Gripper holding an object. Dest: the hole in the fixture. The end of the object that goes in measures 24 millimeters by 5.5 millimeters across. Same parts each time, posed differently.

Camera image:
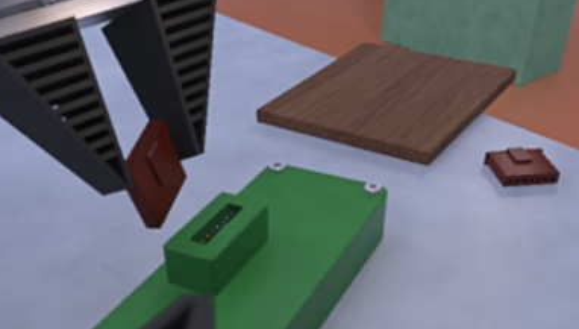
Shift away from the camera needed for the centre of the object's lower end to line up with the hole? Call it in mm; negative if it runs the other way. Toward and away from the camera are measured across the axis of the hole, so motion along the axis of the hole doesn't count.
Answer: -9
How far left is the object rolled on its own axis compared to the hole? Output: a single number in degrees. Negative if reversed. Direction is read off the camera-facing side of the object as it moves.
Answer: -8

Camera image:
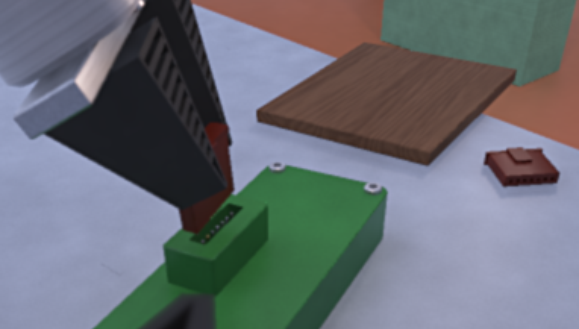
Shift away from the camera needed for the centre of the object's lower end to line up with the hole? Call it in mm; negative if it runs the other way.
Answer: +3
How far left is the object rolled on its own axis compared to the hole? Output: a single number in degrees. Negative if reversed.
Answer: -1

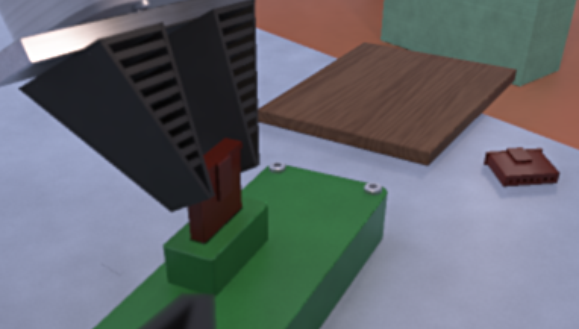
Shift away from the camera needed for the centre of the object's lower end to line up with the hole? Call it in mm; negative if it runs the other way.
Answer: 0
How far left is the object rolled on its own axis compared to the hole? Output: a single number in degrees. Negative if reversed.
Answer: 0

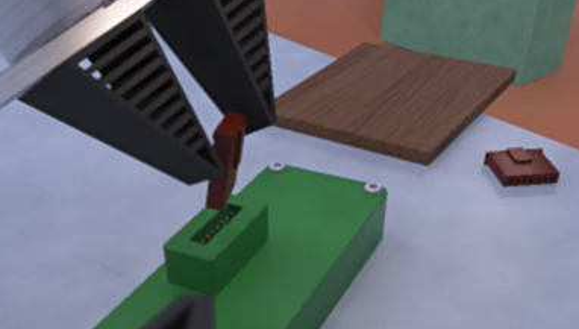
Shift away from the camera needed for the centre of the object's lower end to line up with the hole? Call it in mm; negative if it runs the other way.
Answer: +1
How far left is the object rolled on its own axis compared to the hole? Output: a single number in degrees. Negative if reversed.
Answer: -20

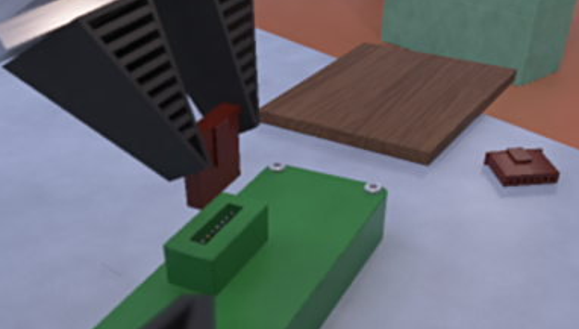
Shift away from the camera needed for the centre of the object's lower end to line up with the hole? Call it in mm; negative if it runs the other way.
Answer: 0
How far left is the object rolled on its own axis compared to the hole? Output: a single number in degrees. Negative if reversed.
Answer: 0

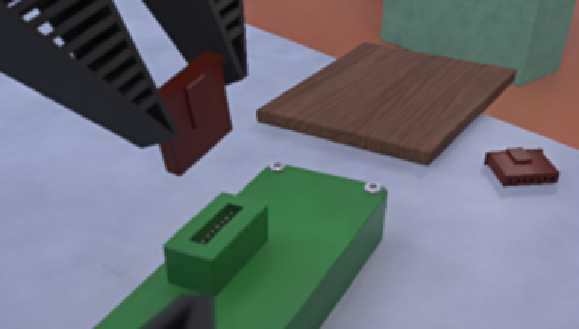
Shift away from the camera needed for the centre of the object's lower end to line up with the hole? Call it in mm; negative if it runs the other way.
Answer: +9
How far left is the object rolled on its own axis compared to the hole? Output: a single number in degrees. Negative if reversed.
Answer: +9

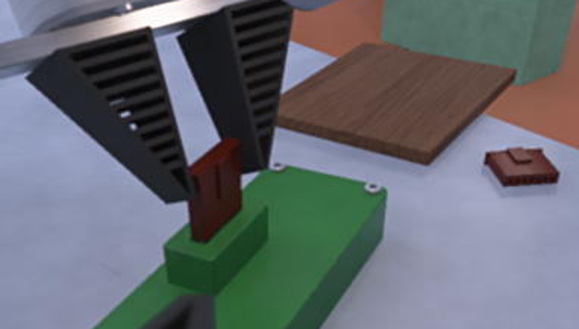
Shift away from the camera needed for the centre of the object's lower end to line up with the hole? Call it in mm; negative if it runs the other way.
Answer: 0
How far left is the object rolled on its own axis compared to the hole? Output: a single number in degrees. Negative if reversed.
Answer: 0

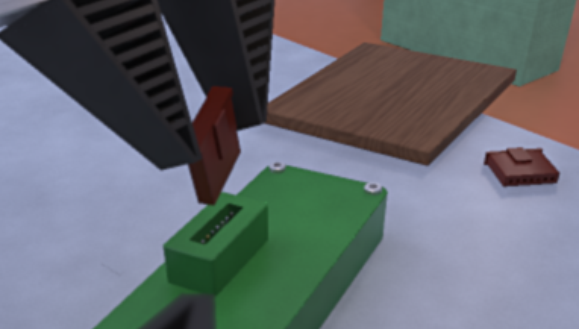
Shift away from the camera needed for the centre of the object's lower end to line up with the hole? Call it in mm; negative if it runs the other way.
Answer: +2
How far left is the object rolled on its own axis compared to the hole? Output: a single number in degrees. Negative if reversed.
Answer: -8
